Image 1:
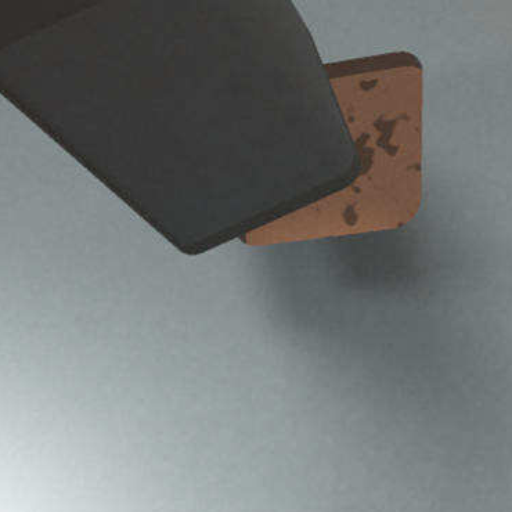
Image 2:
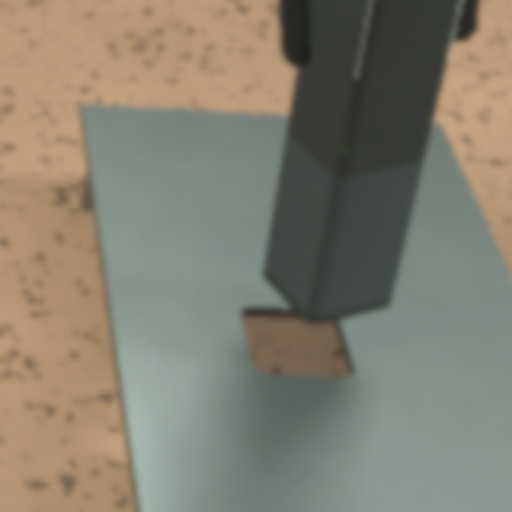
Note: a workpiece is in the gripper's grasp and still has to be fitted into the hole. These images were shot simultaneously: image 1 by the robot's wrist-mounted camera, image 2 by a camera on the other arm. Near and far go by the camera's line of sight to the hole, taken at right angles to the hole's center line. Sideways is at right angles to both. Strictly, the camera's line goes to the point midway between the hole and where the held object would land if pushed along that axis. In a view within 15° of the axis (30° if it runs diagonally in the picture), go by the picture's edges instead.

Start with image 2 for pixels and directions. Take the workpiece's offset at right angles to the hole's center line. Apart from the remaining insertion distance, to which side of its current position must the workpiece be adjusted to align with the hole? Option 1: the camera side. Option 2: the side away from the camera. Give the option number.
1
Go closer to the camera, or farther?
Closer.
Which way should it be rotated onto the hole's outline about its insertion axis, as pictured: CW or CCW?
CW
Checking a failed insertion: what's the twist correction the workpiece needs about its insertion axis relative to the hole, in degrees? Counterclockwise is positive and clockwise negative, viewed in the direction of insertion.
-21°
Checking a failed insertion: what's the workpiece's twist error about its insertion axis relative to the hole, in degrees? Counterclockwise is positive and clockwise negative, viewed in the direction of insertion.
21°
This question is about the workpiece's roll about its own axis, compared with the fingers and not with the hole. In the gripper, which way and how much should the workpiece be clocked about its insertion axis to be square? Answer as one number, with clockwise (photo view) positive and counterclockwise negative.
21°
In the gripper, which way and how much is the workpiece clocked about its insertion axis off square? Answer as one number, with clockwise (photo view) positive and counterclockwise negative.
-21°
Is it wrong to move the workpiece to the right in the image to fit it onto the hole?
Yes
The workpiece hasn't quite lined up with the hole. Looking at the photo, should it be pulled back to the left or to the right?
It should be pulled back to the left.
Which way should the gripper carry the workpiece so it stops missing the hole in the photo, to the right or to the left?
It should carry it to the left.
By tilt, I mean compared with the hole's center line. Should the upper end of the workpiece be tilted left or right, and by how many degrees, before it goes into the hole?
Right, 5 degrees
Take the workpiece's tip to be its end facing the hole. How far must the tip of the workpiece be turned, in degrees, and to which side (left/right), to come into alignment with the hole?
5 degrees, left
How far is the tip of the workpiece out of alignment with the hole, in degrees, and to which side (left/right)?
5 degrees, right
